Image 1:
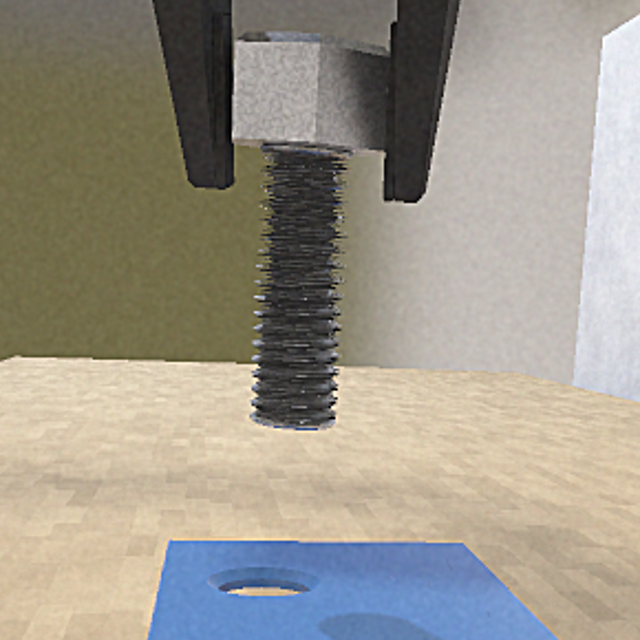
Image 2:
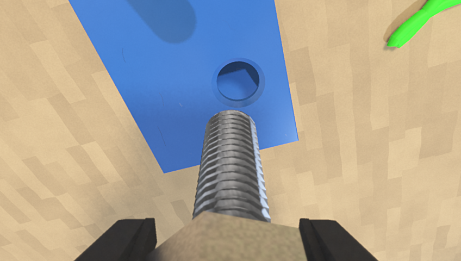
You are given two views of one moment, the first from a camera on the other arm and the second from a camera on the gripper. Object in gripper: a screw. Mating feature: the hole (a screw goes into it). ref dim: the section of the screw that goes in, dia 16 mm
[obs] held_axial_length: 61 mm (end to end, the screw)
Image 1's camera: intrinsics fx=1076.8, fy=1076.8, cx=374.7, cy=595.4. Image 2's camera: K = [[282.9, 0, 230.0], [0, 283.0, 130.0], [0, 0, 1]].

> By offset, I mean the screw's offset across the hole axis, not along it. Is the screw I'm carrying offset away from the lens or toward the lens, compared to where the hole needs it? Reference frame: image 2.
It's offset away from the lens.
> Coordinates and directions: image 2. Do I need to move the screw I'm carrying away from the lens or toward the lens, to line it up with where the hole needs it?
I need to move it toward the lens.
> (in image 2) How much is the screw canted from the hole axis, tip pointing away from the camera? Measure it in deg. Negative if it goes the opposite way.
3
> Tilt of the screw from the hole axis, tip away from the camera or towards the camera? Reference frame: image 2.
Away
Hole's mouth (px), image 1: x=264, y=580
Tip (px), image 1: x=292, y=422
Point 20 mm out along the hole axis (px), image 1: x=265, y=473
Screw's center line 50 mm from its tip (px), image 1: x=308, y=120
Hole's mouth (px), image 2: x=238, y=84
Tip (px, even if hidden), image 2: x=230, y=131
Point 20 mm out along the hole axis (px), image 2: x=242, y=109
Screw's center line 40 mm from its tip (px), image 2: x=231, y=241
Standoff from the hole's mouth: 29.1 mm
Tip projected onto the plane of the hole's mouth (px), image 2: x=227, y=90
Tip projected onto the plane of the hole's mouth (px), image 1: x=289, y=579
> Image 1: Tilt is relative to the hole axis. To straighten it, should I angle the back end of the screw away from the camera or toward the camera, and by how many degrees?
Away from the camera, 4 degrees
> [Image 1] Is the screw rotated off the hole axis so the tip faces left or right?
Left
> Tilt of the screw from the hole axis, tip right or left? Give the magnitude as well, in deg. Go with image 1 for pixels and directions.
Left, 2°
